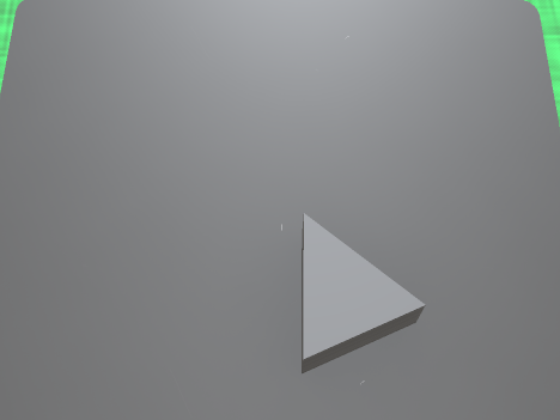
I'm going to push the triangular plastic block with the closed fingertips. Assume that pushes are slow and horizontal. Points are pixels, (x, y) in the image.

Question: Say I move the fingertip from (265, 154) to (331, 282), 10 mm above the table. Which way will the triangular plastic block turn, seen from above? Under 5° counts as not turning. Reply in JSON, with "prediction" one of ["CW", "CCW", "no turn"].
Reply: {"prediction": "no turn"}
